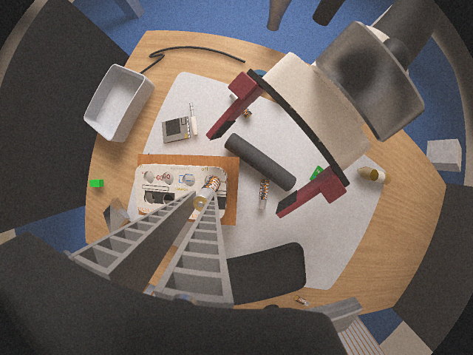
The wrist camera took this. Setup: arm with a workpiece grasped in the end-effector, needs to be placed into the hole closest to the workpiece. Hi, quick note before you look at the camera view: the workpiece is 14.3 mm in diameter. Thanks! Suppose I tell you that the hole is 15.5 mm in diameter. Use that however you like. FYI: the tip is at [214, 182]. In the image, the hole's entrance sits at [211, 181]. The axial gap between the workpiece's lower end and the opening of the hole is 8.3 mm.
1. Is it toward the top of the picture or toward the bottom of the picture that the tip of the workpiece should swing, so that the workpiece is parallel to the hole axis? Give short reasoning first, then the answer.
Tip at [214, 182]
50 mm back along its center line: [200, 204]
If it were straight, that would be at [204, 190]
The difference has a component of 14.6 px toward the bottom of the picture
At about 1.28 px/mm, that's 14.6 / 1.28 = 11.4 mm
Its tail end leans asin(11.4 / 50) = 13° that way, so its tip points toward the top of the picture
So: down
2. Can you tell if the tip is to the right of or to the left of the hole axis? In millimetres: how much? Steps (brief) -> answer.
Tip at [214, 182], hole at [211, 181]
Gap along the axis ≈ 8.3 mm
Pushed straight in, it lands at [215, 181]
Its miss has a component of 3.6 px to the right
Scale that way ≈ 0.9 px/mm
Offset = 3.6 / 0.9 = 4.0 mm
So: 4.0 mm right
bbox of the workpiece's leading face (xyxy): [207, 175, 220, 188]
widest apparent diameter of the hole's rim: 14 px
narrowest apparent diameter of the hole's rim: 14 px
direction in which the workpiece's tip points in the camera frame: [0.10, -0.30, 0.95]
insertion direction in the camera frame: [0.02, -0.08, 1.00]
